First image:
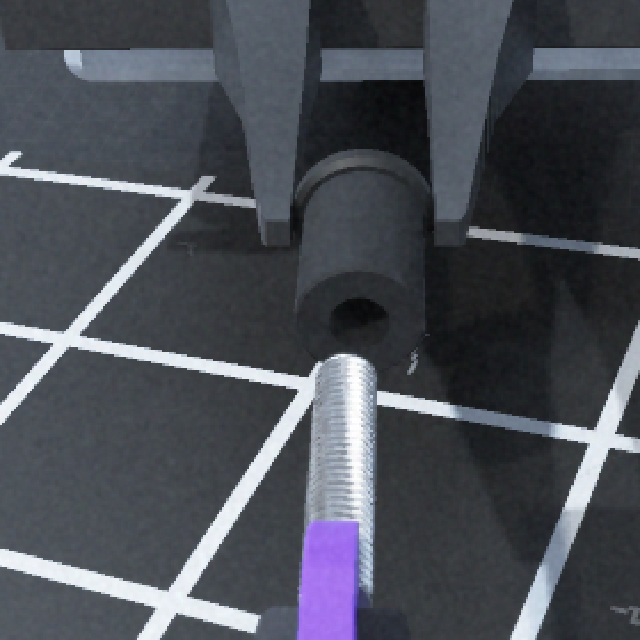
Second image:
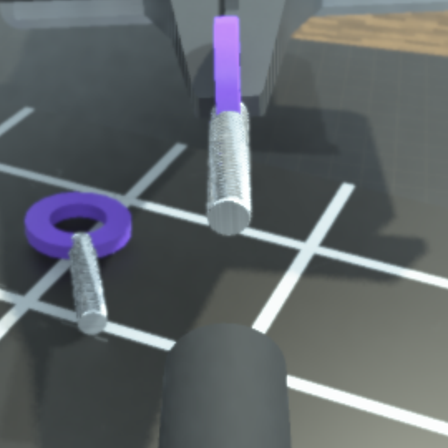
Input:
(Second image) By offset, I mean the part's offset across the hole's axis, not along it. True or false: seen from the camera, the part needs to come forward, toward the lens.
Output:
False

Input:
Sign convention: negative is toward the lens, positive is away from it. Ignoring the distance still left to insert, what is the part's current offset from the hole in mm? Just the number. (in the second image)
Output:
-8.2
